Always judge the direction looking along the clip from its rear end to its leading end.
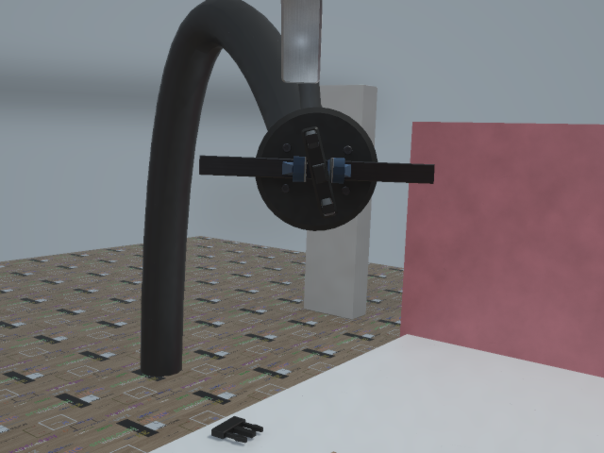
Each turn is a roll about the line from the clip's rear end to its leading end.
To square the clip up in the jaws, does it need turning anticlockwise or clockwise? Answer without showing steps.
Anticlockwise
